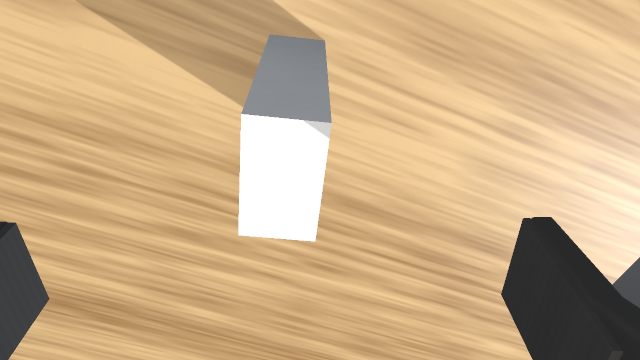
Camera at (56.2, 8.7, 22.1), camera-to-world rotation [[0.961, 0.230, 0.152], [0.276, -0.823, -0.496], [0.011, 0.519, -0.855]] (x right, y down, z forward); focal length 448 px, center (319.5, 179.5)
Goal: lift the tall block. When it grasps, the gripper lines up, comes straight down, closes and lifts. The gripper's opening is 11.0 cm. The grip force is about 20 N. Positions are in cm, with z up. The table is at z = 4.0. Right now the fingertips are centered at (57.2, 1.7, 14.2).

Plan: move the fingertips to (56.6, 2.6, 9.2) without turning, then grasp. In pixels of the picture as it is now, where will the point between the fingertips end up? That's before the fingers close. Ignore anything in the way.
(272, 127)

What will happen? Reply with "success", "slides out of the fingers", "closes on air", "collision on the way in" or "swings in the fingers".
success

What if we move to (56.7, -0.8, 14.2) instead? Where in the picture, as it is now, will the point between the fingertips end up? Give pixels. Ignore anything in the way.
(231, 327)

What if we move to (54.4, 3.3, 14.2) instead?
(159, 177)
